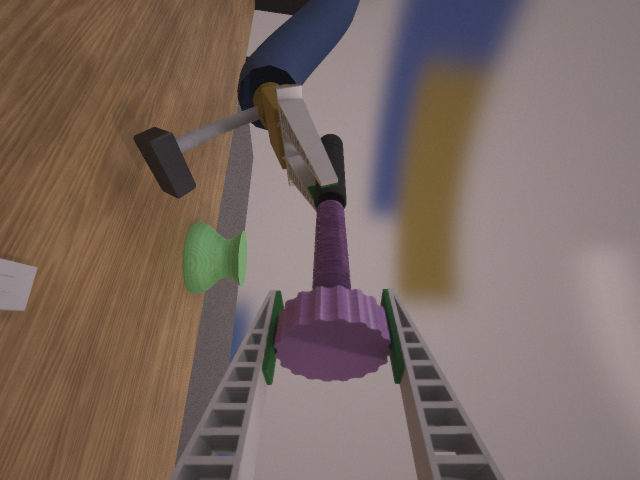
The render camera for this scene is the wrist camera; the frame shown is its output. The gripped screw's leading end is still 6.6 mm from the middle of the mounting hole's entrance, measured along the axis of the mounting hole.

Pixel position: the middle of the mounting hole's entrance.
(330, 203)
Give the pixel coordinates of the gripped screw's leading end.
(330, 211)
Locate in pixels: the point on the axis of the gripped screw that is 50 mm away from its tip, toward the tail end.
(331, 258)
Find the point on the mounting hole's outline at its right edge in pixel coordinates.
(344, 203)
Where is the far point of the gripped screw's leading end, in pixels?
(330, 221)
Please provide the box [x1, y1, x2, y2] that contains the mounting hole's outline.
[316, 191, 344, 214]
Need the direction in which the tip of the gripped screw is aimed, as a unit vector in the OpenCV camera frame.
[0.00, -0.62, 0.78]
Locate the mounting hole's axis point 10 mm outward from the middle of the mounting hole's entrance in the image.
(330, 212)
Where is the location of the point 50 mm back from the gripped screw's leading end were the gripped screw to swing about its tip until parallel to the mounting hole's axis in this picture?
(330, 266)
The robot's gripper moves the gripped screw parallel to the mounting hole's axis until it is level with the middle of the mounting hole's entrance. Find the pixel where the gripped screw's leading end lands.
(330, 205)
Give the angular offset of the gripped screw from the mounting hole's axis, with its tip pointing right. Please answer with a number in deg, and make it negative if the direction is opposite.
-1
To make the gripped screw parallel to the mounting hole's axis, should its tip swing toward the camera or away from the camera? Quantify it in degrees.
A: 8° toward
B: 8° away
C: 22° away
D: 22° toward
A
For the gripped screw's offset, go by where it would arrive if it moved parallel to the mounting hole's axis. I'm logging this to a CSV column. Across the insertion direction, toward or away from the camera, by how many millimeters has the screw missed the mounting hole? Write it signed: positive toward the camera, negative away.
-2
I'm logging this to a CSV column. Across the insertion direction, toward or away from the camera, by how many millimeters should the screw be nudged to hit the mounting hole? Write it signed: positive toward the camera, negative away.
2
